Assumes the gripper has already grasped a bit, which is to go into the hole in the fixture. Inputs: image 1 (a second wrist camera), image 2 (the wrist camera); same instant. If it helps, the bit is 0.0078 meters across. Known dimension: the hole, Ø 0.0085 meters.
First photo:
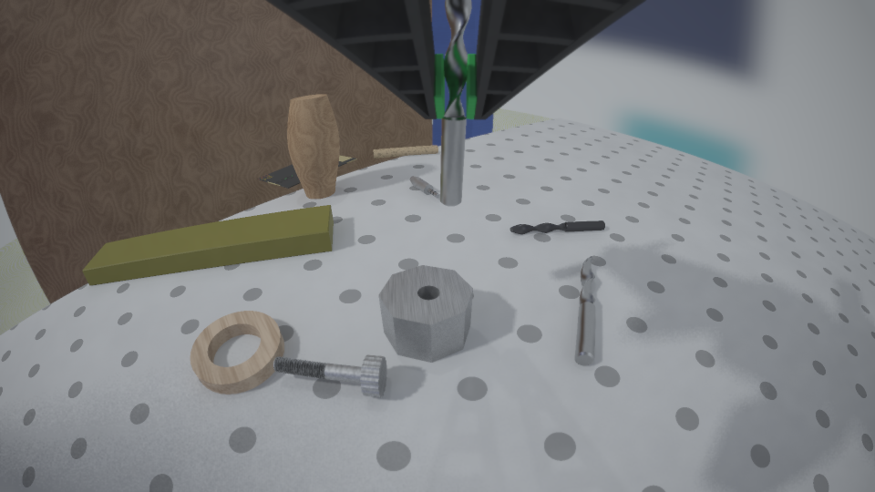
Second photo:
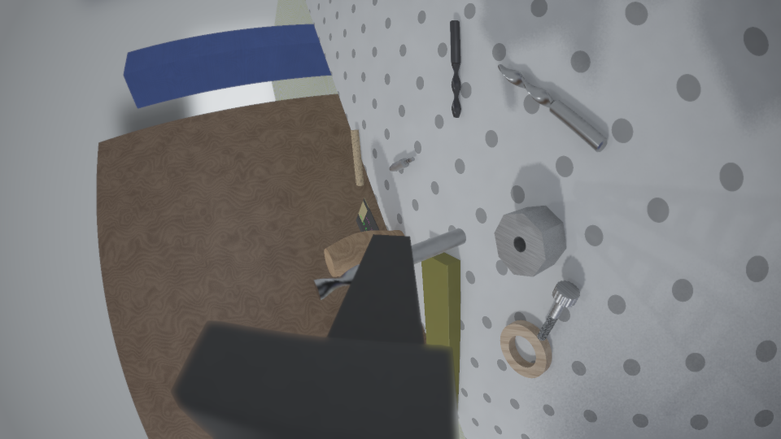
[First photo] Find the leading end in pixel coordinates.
[450, 202]
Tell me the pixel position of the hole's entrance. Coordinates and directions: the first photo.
[428, 292]
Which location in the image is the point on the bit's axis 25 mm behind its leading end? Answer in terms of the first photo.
[453, 135]
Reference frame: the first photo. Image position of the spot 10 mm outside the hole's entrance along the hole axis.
[428, 271]
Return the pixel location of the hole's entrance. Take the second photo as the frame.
[519, 244]
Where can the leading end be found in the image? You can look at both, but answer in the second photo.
[461, 235]
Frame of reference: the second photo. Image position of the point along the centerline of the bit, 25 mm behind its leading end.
[419, 252]
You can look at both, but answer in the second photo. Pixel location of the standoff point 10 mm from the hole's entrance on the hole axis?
[506, 250]
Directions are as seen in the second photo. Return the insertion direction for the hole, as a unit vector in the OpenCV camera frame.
[0.87, -0.24, 0.44]
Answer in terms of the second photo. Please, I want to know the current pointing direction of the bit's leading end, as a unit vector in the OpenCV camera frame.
[0.82, -0.26, 0.51]
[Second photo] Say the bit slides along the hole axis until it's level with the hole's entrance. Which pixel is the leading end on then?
[506, 220]
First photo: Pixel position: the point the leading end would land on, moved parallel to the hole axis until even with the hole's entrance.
[449, 273]
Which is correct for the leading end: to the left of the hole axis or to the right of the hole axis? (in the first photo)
right
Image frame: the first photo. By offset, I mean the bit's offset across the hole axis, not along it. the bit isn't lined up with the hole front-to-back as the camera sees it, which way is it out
back, away from the camera
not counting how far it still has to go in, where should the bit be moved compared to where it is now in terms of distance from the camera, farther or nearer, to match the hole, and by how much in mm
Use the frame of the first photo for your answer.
nearer, 12.0 mm
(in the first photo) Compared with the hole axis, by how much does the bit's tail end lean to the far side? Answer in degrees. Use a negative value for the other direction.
-5
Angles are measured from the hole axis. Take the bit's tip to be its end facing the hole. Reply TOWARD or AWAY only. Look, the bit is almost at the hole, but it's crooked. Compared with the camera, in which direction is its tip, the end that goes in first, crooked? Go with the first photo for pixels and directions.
AWAY
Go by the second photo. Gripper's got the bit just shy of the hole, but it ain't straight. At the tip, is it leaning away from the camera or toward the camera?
Away
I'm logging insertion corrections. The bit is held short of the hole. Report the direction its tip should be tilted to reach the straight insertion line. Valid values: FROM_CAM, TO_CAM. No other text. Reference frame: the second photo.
TO_CAM
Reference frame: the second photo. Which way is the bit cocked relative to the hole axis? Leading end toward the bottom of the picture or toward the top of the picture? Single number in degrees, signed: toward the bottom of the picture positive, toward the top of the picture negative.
-3
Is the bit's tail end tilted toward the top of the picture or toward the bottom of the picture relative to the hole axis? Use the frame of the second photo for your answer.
down
